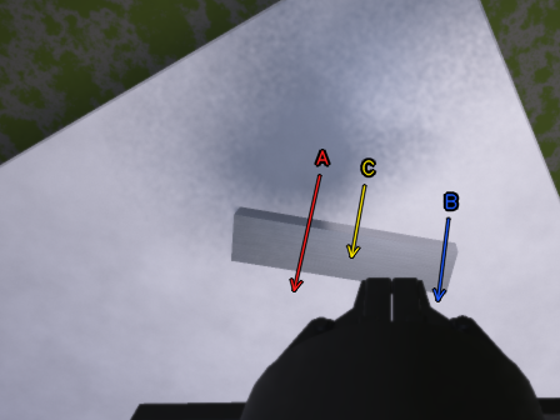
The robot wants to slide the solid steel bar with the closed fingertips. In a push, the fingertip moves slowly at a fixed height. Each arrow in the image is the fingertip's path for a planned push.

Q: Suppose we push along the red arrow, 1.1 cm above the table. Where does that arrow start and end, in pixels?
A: From [319, 175] to [294, 290]

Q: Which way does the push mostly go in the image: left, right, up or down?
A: down

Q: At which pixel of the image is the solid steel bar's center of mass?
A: [345, 251]

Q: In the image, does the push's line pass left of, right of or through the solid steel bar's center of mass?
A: Left of it

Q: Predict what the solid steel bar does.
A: It slides, and turns counterclockwise by about 40° (seen from above).
